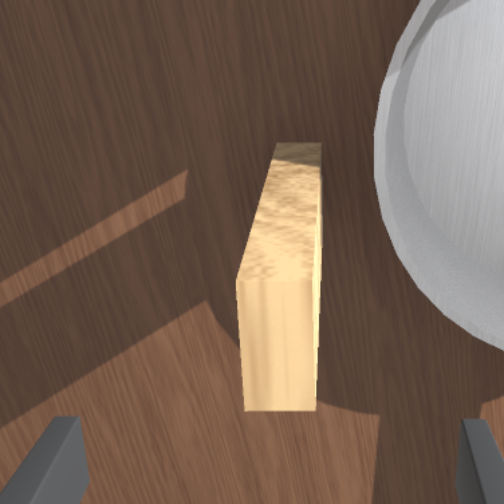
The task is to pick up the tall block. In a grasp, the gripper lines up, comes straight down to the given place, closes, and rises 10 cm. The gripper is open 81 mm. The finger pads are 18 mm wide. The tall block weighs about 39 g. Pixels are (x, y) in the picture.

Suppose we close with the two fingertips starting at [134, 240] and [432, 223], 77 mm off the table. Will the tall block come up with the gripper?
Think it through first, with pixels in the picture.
Way in: clear.
The fingers overlap it by 42 mm from their tips.
Width at the pads: 16 mm
Once gripped, the pads press on it head-on.
Weight: about 39 g
Center of mass: [291, 246], 12 mm horizontally from the middle of where it's gripped
The pads can hold that.
Answer: Yes
